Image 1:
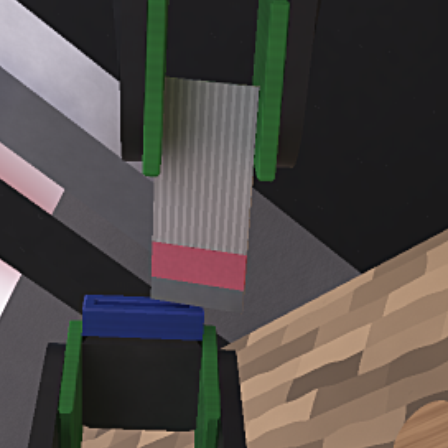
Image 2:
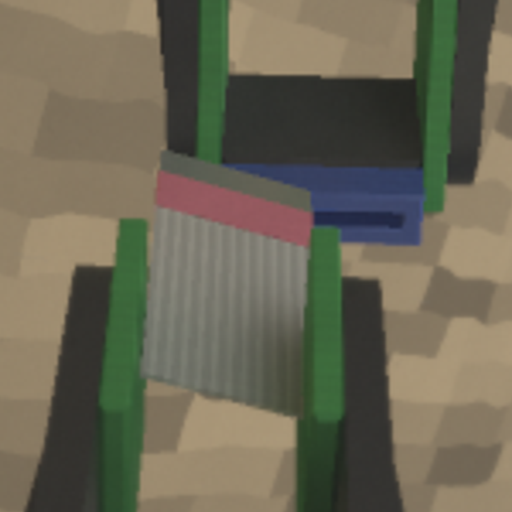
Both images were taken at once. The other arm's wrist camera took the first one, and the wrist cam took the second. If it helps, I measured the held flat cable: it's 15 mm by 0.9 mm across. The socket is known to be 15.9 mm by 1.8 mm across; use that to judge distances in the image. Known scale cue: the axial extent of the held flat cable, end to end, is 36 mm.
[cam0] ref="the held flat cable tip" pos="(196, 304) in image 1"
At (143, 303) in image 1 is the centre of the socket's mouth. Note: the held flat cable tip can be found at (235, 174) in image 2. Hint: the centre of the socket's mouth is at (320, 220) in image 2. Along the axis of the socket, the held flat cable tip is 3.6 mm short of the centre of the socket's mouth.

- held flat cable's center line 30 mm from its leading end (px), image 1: (205, 120)
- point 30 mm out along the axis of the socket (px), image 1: (150, 126)
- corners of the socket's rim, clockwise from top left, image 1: (96, 299), (190, 303), (190, 307), (96, 303)
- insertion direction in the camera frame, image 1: [-0.04, 0.89, 0.46]
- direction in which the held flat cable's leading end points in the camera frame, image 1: [-0.02, 0.86, 0.51]
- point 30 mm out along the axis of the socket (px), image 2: (320, 417)
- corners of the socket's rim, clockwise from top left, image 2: (240, 210), (401, 215), (400, 229), (240, 225)
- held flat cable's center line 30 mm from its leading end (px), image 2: (229, 357)
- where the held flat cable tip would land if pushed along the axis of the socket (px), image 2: (236, 153)
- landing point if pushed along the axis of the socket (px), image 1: (195, 324)
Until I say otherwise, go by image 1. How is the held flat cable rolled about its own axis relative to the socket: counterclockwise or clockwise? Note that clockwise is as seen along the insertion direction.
clockwise
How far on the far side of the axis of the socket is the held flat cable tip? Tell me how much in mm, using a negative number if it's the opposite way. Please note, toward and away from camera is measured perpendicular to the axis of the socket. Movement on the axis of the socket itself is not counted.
-7.3
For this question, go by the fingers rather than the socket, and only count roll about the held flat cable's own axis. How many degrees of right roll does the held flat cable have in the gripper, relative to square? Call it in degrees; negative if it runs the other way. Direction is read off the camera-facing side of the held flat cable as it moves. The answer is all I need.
-15.4
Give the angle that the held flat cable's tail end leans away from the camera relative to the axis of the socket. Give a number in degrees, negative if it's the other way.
-3.3
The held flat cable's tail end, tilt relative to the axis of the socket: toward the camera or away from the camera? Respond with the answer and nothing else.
toward
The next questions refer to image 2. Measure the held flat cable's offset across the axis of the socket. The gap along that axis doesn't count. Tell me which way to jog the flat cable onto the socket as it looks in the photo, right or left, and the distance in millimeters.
Right, 8.4 millimeters
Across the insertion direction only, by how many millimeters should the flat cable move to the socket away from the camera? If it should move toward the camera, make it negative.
+7.6 mm
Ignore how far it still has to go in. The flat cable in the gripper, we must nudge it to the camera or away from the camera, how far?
Away from the camera, 7.6 mm.
